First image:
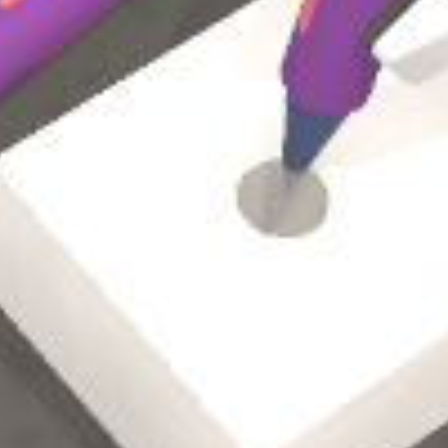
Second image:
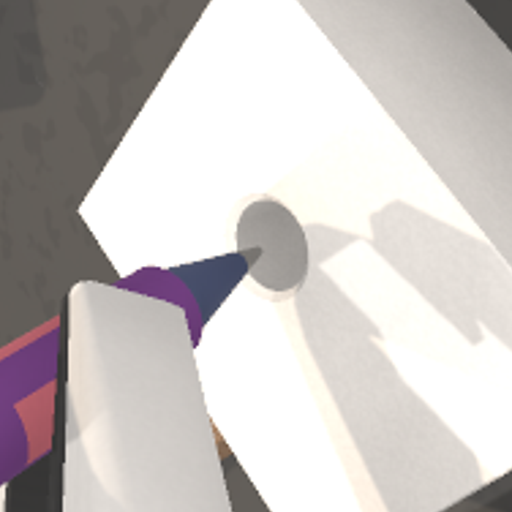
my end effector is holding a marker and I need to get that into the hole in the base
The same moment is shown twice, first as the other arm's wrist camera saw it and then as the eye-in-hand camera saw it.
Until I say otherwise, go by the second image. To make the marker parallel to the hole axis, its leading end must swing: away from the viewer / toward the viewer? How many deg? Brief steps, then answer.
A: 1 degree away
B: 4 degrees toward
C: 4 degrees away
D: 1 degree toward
If it were straight, the marker would be seen about 45° from end-on
It's seen about 41° from end-on
Its back end leans 45 - 41 = 4° toward the viewer, so its leading end points away from the viewer
Answer: B
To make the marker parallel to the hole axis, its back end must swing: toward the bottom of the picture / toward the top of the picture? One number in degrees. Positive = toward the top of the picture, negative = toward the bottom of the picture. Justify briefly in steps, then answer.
Leading end at (258, 250)
30 mm back along its center line: (119, 339)
If it were straight, that would be at (94, 308)
The difference has a component of 37.7 px toward the bottom of the picture
At about 8.27 px/mm, that's 37.7 / 8.27 = 4.6 mm
Its back end leans asin(4.6 / 30) = 9° that way, so its leading end points toward the top of the picture
Answer: 9
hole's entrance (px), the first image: (284, 193)
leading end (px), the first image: (285, 189)
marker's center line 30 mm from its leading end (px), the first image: (343, 31)
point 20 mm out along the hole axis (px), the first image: (302, 104)
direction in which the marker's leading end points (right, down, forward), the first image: [-0.18, 0.47, 0.86]
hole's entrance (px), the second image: (264, 247)
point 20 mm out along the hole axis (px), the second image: (161, 284)
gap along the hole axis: 1.1 mm
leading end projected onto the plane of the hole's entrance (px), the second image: (264, 248)
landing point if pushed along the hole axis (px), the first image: (284, 194)
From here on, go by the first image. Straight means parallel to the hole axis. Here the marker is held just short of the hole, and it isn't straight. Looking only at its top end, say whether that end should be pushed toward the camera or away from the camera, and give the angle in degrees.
Toward the camera, 8°
